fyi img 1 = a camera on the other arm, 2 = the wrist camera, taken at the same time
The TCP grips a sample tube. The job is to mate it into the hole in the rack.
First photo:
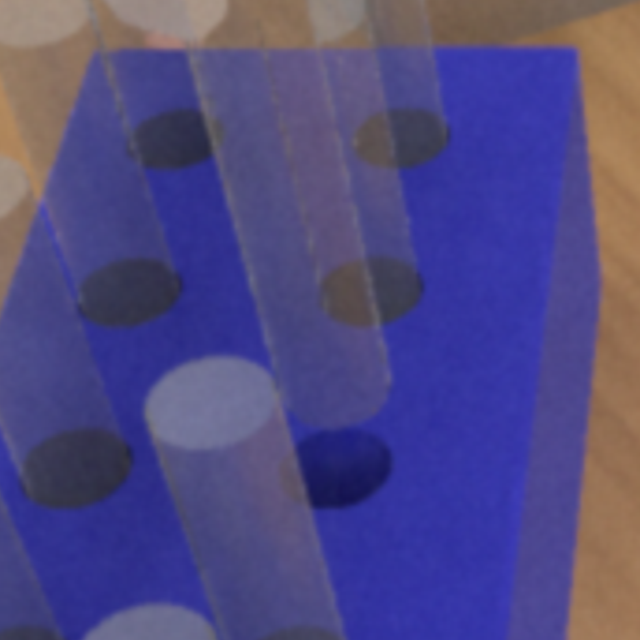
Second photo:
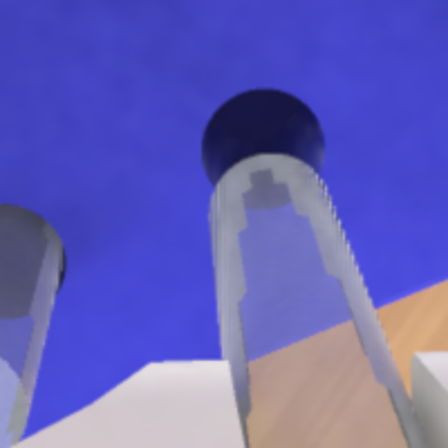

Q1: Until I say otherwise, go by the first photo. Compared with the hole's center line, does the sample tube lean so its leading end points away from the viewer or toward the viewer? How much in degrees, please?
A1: Toward, 1°
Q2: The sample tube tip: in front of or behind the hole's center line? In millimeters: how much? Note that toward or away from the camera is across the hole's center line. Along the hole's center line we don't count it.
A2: In front, 1.6 mm
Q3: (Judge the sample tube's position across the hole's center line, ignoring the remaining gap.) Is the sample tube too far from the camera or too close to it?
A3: Too close to the camera, by 1.6 mm.
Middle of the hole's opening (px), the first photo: (335, 467)
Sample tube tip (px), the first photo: (338, 393)
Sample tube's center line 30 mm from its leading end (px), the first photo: (267, 103)
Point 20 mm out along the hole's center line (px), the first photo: (293, 300)
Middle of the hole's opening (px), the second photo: (263, 150)
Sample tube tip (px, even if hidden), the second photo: (269, 210)
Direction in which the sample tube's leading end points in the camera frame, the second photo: [0.00, -0.35, 0.94]
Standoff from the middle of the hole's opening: 10.2 mm
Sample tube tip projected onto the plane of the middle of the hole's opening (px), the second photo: (262, 177)
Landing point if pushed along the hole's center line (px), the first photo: (357, 475)
